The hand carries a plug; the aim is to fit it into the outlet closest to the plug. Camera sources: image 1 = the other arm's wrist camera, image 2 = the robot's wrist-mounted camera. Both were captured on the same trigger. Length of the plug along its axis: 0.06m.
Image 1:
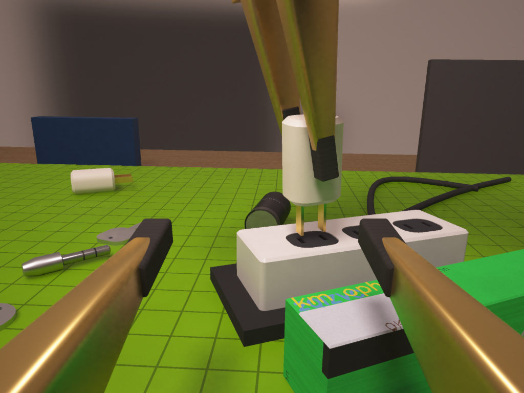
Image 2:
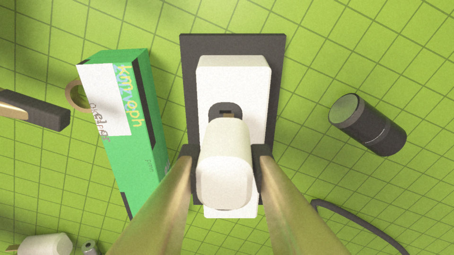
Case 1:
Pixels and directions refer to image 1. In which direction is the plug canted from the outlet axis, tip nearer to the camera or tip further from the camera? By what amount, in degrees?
further, 4 degrees
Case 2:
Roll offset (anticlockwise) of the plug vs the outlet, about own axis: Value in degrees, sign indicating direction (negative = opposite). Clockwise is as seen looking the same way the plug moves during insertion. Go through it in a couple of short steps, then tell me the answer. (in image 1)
Across its tip, its midline runs from (298, 234) to (322, 229)
Matched to the outlet, that would run from (298, 234) to (322, 229)
So it's rolled about 0°
=> 0
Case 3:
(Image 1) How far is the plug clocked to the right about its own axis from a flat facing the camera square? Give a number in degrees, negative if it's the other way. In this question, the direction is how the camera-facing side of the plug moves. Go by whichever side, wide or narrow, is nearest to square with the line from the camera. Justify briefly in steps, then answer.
Across its tip, its midline runs from (298, 234) to (322, 229)
Square to the camera, that would run from (297, 231) to (324, 232)
So it's rolled about 27° to the right
=> 27
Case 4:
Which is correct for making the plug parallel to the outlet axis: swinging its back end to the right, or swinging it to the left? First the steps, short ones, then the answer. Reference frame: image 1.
Tip at (310, 232)
30 mm back along its center line: (311, 177)
If it were straight, that would be at (313, 176)
The difference has a component of 1.7 px to the left
At about 2.01 px/mm, that's 1.7 / 2.01 = 0.8 mm
Its back end leans asin(0.8 / 30) = 2° that way, so its tip points to the right
=> right
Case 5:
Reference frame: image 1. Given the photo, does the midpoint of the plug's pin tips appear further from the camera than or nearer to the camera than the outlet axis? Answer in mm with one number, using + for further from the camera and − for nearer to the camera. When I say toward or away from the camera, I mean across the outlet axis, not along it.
1.8
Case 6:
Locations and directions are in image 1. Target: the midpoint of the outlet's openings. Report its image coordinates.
(312, 238)
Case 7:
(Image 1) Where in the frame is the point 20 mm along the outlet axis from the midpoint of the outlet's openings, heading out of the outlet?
(313, 202)
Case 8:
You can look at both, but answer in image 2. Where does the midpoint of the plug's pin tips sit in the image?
(228, 123)
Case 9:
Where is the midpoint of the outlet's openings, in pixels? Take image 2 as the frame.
(225, 121)
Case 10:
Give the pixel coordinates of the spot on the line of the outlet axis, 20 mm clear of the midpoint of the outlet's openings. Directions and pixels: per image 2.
(225, 138)
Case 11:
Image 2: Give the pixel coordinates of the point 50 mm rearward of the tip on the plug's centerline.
(225, 173)
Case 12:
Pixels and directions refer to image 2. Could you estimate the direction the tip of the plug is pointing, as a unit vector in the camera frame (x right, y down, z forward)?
[0.05, -0.46, 0.89]
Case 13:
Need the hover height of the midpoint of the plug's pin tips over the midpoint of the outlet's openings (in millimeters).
3.0 mm
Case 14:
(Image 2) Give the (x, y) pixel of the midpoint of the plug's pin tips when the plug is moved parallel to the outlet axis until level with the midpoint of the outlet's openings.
(228, 121)
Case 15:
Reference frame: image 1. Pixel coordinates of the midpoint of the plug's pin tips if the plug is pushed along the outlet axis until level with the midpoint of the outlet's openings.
(310, 237)
